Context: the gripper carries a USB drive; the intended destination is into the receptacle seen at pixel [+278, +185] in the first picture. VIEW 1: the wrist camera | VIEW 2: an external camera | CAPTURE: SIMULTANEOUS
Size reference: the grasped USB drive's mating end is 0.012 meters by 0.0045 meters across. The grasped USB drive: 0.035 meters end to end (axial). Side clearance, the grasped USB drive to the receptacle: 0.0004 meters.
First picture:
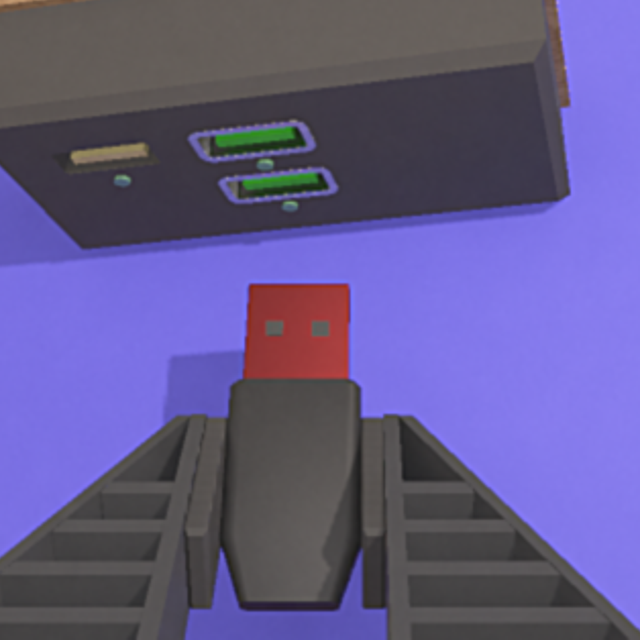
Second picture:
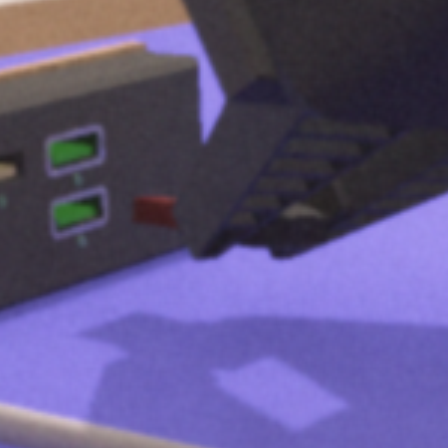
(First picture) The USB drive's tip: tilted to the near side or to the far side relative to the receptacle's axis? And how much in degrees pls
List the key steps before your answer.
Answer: Tip at [299, 290]
30 mm back along its center line: [290, 558]
If it were straight, that would be at [291, 559]
The difference has a component of 1.1 px to the near side
At about 2.0 px/mm, that's 1.1 / 2.0 = 0.6 mm
Its tail end leans asin(0.6 / 30) = 1° that way, so its tip points to the far side
=> far side, 1 degree
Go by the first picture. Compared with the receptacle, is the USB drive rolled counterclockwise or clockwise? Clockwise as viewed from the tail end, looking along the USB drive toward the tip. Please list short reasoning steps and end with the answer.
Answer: Across its tip, its midline runs from [249, 290] to [350, 290]
Matched to the receptacle, that would run from [251, 294] to [348, 285]
So it's rolled about 13° clockwise
=> clockwise
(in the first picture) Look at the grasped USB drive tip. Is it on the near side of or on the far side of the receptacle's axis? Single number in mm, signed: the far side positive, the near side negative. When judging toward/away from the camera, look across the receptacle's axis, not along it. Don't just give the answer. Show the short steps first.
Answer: The first picture: tip at [299, 290], receptacle at [278, 185]
The second picture: tip at [154, 210], receptacle at [79, 212]
Let g be the gap along the axis, d the offset away from the first picture's camera, and s the offset to the right in the first picture
s ≈ 3.1 mm
In the first picture it looks 12.3 mm out along the axis: 0.88 g + 0.47 d - 0.01 s = 12.3
In the second picture it looks -2.6 mm across the axis (down is positive): 1.0 d - 0.04 s = -2.6
Solving: g = 15.3 mm, d = -2.5 mm
=> -2.5
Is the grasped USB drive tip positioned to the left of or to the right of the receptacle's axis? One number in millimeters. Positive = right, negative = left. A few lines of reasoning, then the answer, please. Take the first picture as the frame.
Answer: Tip at [299, 290], receptacle at [278, 185]
Gap along the axis ≈ 15.3 mm
Pushed straight in, it lands at [303, 177]
Its miss has a component of 24.5 px right
Scale that way ≈ 7.84 px/mm
Offset = 24.5 / 7.84 = 3.1 mm
=> 3.1
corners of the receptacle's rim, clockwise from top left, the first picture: [224, 181], [321, 170], [331, 190], [237, 200]
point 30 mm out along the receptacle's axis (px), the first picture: [268, 419]
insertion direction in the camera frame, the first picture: [0.00, -0.82, 0.57]
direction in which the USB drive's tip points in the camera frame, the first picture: [0.00, -0.81, 0.58]
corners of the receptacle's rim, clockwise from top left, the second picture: [53, 205], [102, 191], [104, 219], [55, 234]
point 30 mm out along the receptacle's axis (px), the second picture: [204, 233]
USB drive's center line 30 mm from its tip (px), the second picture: [288, 228]
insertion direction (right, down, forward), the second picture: [-0.72, -0.18, 0.67]
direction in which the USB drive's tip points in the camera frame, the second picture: [-0.72, -0.16, 0.68]
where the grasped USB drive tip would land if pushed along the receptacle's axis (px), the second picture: [92, 200]
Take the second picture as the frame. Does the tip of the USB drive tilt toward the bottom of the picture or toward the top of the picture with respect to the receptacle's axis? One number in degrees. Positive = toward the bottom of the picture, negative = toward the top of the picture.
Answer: 1
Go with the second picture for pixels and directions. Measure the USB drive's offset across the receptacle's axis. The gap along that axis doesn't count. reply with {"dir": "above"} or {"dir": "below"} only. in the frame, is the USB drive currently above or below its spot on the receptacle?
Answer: {"dir": "above"}
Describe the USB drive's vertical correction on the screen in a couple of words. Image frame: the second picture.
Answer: Move it down
